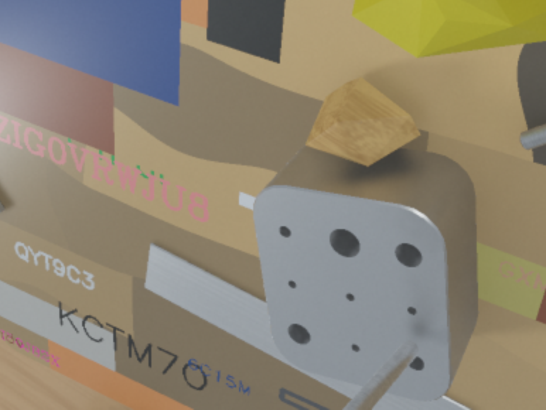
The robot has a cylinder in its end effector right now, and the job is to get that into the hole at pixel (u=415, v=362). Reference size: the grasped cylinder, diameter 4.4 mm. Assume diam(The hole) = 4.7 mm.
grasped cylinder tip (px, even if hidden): x=411, y=347
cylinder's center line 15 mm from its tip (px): x=382, y=380
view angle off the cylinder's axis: 38°
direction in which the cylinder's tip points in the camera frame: [0.47, -0.17, 0.87]
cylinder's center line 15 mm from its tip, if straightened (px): x=388, y=394
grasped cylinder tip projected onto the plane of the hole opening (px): x=414, y=340

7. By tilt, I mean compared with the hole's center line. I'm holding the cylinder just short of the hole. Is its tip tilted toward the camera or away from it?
Away from the camera.

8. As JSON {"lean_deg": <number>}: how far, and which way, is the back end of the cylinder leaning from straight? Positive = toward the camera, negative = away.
{"lean_deg": 10}

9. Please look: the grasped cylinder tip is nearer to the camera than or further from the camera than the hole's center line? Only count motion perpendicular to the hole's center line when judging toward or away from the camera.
nearer

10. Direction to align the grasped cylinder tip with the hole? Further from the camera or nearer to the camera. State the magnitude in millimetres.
further, 7 mm

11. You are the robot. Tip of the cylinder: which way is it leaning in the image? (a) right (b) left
a

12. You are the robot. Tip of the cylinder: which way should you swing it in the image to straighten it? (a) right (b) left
b
